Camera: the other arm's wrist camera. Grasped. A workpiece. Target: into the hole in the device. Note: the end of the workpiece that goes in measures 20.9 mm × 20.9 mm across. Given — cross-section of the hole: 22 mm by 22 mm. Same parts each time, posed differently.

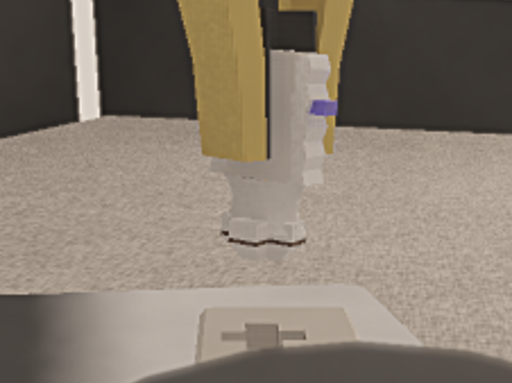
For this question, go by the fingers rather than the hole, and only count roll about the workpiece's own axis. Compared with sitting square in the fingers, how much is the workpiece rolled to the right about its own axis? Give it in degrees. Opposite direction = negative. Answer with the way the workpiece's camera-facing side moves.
15.3

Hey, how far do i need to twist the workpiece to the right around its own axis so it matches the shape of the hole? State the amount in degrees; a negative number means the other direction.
32.1

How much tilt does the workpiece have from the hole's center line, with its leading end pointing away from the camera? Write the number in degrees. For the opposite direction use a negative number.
0.0

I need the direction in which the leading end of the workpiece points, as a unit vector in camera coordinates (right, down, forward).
[-0.09, 0.94, 0.33]

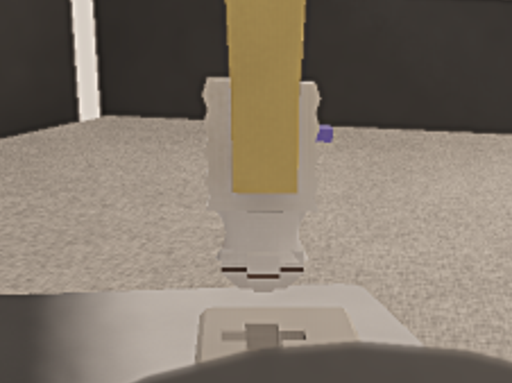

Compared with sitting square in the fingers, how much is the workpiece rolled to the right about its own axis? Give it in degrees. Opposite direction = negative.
0.0

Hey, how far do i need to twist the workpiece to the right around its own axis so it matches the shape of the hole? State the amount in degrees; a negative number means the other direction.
0.0

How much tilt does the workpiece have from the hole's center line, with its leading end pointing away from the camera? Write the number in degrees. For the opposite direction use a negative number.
0.0

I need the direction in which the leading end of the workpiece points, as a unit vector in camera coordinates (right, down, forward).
[-0.04, 0.94, 0.34]

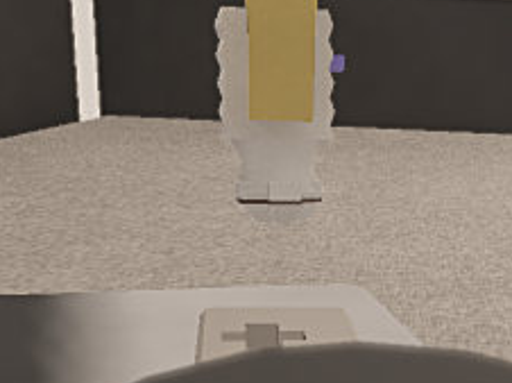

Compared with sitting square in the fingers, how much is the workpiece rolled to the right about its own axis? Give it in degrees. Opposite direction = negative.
6.6

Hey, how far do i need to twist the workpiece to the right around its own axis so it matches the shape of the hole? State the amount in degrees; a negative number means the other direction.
-6.5

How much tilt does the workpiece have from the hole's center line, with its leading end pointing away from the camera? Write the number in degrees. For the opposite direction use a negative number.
-5.1

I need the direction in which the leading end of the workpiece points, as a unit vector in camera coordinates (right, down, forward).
[0.00, 0.97, 0.26]

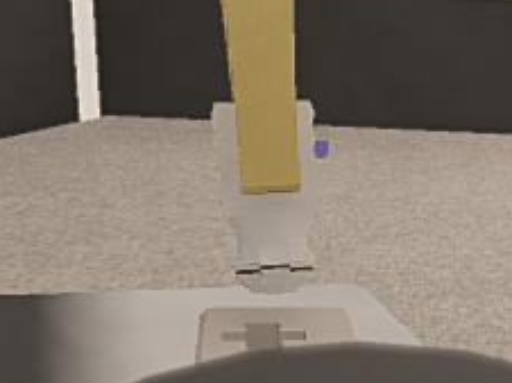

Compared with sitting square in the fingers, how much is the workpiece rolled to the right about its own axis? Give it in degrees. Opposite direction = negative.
0.0

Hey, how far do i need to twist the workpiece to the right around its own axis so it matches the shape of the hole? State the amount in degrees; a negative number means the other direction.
0.0

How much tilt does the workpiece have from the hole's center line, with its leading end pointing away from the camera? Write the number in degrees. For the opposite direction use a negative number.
-21.8

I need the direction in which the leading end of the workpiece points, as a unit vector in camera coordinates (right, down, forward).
[0.08, 1.00, -0.02]
